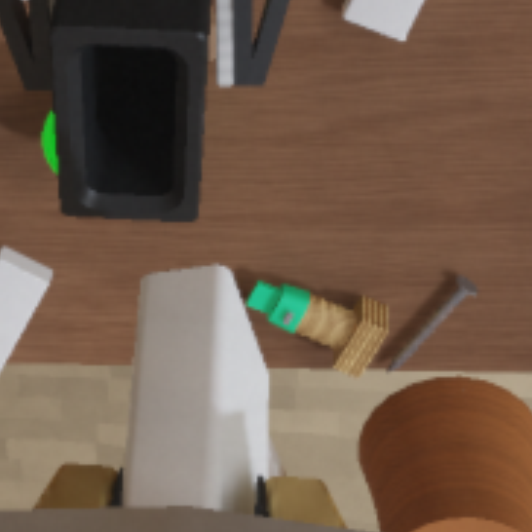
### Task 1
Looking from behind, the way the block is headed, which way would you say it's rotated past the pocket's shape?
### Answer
Counterclockwise.

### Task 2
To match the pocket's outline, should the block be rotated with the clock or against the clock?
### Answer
with

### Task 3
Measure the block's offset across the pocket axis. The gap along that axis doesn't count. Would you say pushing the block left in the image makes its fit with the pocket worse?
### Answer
No

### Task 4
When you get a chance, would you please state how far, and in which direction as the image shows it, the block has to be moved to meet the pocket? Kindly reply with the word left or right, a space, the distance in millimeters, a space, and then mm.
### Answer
left 10.6 mm

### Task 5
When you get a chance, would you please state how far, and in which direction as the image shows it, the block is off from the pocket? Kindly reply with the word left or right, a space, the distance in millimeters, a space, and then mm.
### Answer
right 10.6 mm

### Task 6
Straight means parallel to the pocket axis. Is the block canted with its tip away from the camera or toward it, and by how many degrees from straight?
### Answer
Tip toward the camera, 2.0°

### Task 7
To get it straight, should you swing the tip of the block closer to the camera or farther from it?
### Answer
farther

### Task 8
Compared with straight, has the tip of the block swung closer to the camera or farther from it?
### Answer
closer

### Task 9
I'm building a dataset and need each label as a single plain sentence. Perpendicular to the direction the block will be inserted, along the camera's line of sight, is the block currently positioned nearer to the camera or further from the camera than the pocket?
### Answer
It is positioned further from the camera.

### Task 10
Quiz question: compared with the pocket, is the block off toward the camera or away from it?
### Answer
Away from it
